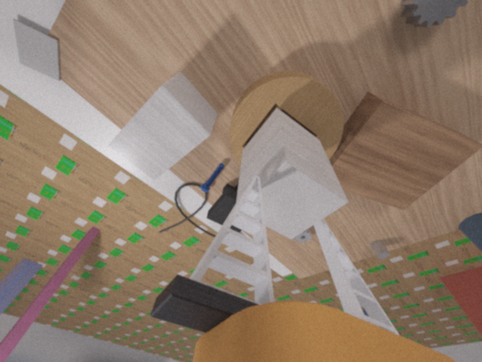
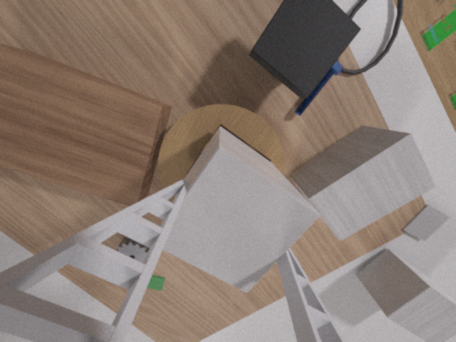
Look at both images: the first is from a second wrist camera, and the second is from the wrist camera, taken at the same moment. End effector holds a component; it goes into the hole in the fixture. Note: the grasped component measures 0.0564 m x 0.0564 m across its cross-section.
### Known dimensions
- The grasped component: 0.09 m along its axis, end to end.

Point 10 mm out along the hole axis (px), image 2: (228, 170)
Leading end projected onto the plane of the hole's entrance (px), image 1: (278, 141)
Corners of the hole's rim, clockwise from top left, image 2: (220, 123), (271, 160), (235, 204), (186, 174)
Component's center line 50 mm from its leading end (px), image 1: (284, 173)
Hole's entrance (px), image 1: (278, 141)
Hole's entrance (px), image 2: (228, 167)
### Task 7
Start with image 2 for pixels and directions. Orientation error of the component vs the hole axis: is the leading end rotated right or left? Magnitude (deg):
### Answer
Left, 2 deg
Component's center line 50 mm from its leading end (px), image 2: (230, 193)
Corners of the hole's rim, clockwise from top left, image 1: (275, 103), (317, 135), (281, 171), (241, 146)
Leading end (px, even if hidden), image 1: (279, 144)
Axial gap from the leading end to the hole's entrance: 9.0 mm
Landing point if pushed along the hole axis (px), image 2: (228, 167)
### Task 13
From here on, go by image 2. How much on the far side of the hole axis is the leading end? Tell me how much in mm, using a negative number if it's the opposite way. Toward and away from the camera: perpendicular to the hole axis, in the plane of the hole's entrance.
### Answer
0.0
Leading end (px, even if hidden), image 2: (228, 170)
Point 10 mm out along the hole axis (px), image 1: (279, 145)
